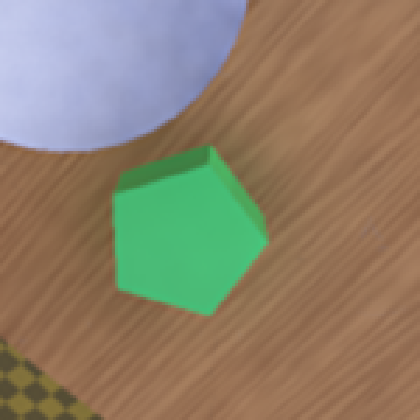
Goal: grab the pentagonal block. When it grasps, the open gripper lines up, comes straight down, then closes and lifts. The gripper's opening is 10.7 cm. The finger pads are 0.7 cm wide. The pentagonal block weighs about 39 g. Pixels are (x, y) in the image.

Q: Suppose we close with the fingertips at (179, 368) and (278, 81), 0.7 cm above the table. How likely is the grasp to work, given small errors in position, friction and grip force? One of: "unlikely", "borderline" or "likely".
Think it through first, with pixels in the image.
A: Way in: clear.
The fingers overlap it by 2.0 cm from their tips.
Width at the pads: 3.9 cm
Once gripped, the pads press on it about 20° from head-on.
Weight: about 39 g
Center of mass: (184, 228), 1.5 cm horizontally from the middle of where it's gripped
The pads can hold that.
Answer: likely
